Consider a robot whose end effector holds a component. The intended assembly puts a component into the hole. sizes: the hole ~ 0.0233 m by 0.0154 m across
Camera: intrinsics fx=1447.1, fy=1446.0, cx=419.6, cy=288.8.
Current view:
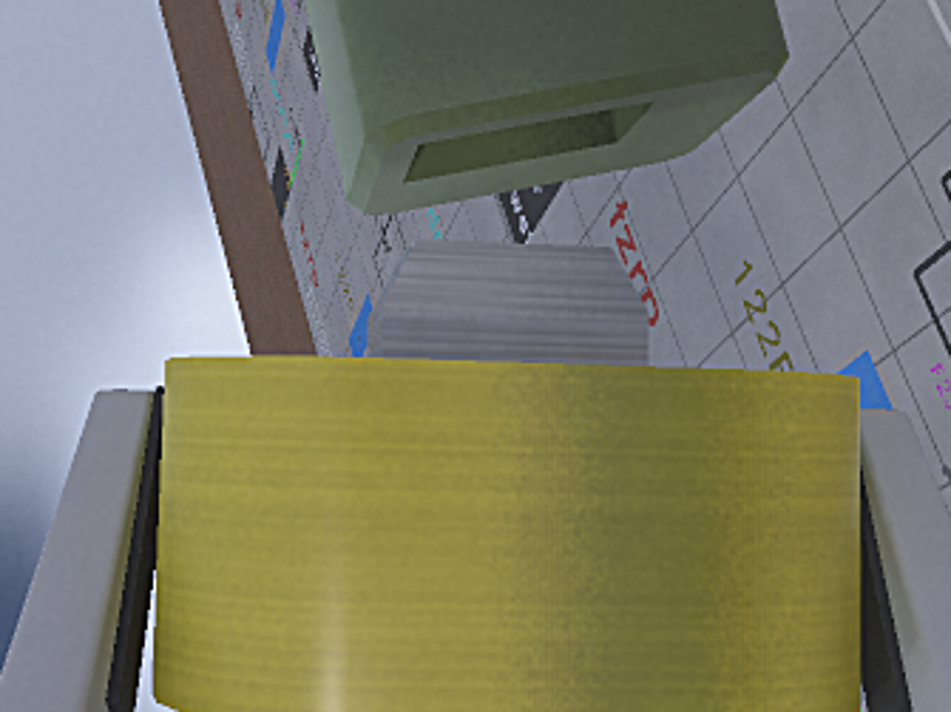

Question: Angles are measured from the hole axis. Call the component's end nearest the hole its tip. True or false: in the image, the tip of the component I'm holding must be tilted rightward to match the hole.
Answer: False

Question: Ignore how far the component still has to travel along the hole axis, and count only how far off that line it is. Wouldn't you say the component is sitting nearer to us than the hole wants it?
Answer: Yes

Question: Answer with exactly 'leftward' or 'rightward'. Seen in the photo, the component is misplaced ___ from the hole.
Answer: leftward
